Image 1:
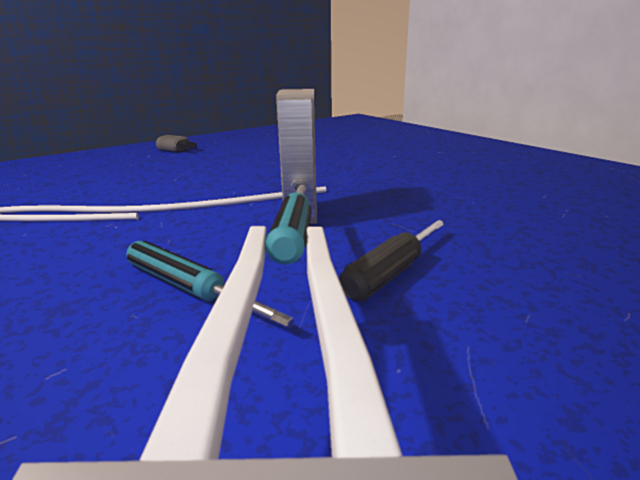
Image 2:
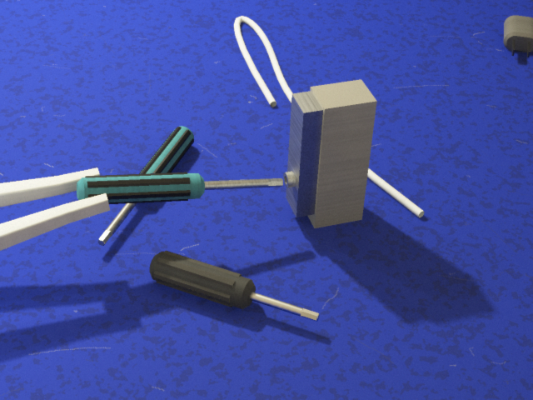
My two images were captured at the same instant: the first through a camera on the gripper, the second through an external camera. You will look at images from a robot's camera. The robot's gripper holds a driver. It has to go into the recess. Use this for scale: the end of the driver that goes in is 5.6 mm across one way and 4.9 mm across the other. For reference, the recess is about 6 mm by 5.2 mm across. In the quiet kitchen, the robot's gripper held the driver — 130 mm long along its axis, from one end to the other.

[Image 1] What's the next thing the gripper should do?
Tilt the driver's tail end 2° right and 7° farther from the camera, pivoting on its leading end. Roll it 3° counterclockwise, as seen from its tail end. Move the driver 2.3 mm left and 0.9 mm farther from the camera. Then push it straight in.
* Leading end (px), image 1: (301, 188)
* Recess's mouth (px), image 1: (298, 187)
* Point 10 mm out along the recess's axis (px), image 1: (298, 192)
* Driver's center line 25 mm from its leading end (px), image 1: (299, 195)
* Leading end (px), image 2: (282, 182)
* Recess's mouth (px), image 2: (285, 180)
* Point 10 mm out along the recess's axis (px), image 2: (271, 182)
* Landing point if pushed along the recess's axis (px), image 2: (287, 181)
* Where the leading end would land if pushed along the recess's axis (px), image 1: (301, 186)
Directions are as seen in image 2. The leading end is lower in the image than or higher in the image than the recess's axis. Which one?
Lower
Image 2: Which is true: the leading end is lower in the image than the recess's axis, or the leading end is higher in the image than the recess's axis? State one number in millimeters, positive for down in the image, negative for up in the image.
1.0
